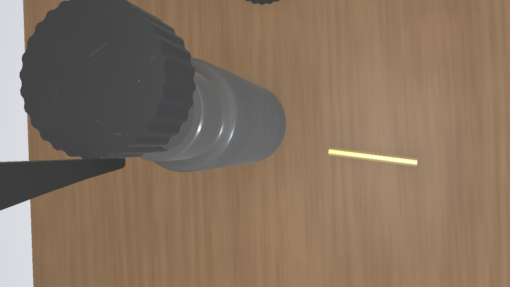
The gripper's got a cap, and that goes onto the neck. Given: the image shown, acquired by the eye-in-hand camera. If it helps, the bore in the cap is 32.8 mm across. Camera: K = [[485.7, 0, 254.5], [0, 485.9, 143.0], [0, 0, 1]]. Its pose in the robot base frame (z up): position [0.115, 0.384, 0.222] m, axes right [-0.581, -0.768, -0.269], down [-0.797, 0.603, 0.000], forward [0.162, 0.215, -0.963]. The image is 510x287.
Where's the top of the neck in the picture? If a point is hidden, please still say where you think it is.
(156, 111)
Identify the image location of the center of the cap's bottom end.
(128, 85)
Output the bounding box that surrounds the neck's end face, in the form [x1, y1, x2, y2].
[113, 62, 201, 159]
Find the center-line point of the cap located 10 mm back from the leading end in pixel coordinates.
(107, 80)
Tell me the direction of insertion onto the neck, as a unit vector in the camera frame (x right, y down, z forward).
[0.27, 0.00, 0.96]
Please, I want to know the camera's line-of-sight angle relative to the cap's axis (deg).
30°
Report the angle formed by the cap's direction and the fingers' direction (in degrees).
12°
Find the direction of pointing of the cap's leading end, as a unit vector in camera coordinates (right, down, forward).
[0.26, 0.00, 0.97]
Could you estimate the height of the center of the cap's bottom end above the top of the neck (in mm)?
21.9 mm
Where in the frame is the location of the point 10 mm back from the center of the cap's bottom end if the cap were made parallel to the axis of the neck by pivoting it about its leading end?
(106, 80)
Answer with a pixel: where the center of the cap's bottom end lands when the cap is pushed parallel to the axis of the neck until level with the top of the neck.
(164, 93)
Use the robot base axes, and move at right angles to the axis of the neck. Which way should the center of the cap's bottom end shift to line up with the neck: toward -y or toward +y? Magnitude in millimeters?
+y, 5.7 mm
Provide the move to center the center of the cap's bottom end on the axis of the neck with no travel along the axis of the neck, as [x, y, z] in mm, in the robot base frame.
[-2.6, 5.7, 0.0]
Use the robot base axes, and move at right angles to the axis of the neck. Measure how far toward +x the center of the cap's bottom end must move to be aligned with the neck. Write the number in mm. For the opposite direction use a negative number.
-2.6
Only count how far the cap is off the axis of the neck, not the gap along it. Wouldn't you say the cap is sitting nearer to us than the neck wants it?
Yes
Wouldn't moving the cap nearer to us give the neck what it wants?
No
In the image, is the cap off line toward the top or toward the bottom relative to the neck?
Toward the top
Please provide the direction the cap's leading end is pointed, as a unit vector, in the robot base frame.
[0.01, 0.01, -1.00]
